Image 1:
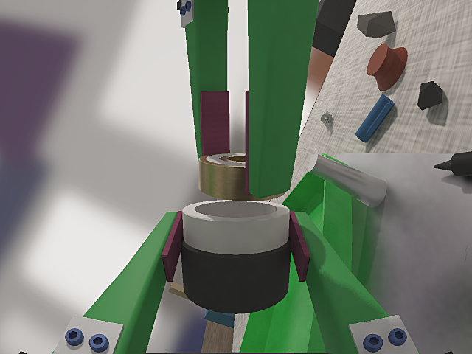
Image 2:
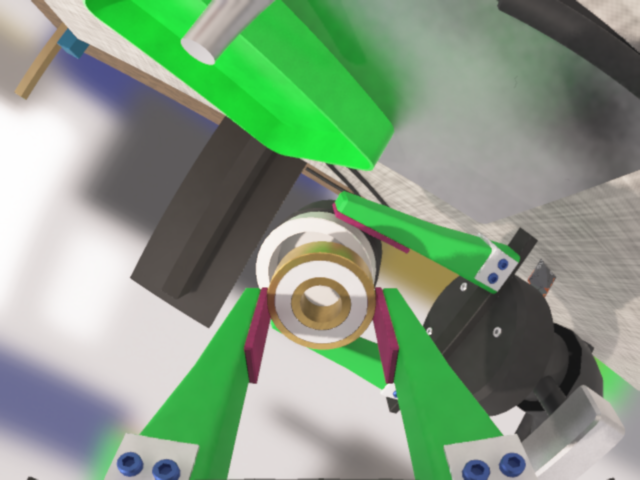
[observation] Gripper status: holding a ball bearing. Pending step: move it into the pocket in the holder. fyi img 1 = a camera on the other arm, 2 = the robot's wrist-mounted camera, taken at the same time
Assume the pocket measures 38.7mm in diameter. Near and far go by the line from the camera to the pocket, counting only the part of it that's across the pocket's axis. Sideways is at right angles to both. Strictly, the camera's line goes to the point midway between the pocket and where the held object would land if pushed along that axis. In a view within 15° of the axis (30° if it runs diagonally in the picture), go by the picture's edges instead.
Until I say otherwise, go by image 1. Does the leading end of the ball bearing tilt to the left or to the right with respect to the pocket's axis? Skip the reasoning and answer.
left
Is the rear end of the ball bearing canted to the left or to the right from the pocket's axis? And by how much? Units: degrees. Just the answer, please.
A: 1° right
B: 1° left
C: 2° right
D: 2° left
C
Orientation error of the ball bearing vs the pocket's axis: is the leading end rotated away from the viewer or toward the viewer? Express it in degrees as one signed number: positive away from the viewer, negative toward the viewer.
+9
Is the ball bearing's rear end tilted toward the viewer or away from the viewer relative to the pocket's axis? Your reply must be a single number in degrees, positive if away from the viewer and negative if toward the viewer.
-9
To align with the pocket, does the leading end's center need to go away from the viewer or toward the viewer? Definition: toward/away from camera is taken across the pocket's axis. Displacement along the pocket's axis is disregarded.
away
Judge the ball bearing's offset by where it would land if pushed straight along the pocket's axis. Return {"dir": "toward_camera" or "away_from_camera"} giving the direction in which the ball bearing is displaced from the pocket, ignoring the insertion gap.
{"dir": "toward_camera"}
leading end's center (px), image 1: (242, 187)
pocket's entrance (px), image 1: (236, 208)
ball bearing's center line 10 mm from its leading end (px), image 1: (243, 164)
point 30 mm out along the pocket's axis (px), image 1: (236, 143)
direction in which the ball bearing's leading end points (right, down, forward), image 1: [-0.03, 0.97, 0.23]
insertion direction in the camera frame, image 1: [0.00, 1.00, 0.08]
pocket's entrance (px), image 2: (312, 277)
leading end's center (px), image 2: (322, 289)
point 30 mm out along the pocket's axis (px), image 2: (291, 308)
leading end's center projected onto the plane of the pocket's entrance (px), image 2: (328, 279)
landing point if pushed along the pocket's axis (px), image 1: (242, 210)
